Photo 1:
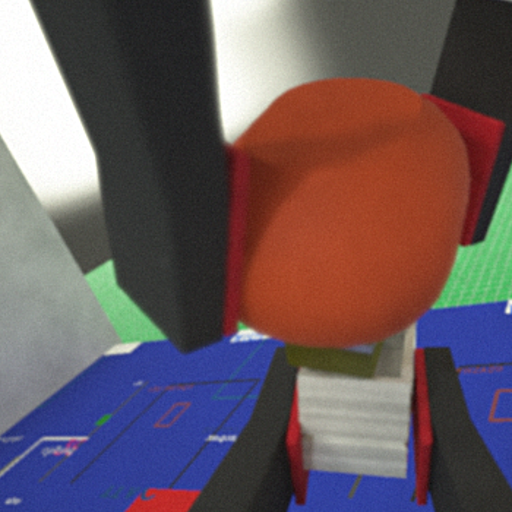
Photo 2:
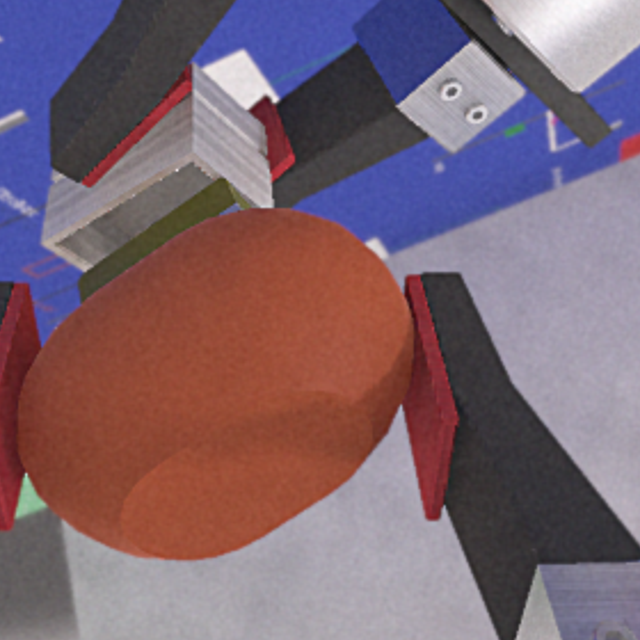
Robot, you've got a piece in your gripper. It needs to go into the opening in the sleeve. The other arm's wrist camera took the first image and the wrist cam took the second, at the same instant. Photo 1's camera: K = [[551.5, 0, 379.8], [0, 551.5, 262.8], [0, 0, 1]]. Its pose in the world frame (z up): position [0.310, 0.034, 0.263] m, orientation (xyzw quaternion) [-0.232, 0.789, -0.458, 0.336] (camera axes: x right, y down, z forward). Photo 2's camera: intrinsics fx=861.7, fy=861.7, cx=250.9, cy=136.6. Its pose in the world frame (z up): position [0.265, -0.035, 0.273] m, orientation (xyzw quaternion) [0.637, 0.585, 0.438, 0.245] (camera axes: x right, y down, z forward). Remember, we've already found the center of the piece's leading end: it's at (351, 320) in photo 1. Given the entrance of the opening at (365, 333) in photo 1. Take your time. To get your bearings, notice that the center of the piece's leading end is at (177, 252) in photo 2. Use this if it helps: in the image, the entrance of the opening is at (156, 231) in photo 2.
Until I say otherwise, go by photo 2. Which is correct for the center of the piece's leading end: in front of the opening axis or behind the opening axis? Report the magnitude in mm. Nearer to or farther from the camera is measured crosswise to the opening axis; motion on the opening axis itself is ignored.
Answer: 0.2 mm behind
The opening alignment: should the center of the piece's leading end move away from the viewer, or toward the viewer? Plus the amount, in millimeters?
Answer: 0.2 mm toward
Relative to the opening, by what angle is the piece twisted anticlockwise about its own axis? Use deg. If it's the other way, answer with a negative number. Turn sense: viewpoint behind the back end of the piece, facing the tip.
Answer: -7
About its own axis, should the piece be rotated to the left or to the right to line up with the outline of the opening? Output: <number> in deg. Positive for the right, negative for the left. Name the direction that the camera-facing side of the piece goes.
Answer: -7
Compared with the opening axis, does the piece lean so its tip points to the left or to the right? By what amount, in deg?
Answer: 12° left
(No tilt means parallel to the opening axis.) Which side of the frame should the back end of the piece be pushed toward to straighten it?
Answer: Left
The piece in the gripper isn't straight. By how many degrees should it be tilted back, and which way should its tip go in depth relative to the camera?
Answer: 11°, tip toward the camera
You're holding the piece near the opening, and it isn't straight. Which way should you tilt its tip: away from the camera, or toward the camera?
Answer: toward
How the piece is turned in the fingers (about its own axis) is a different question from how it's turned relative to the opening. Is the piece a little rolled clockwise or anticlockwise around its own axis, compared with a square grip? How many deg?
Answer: 32° anticlockwise
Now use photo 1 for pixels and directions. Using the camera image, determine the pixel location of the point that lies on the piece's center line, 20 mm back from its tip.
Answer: (346, 243)
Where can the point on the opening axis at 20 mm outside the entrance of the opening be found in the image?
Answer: (366, 246)
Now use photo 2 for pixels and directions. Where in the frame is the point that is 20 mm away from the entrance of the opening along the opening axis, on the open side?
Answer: (152, 331)
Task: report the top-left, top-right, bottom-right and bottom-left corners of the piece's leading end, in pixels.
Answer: (81, 274), (220, 176), (269, 231), (137, 321)
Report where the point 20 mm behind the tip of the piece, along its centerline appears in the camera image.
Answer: (204, 338)
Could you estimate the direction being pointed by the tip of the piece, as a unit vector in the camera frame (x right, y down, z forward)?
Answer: [-0.27, -0.54, 0.80]
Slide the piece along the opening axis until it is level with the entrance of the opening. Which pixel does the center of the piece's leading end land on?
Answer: (177, 232)
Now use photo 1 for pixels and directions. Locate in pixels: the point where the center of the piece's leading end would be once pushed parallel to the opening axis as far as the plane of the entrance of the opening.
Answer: (351, 339)
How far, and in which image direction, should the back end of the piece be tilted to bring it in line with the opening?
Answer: 3° to the right
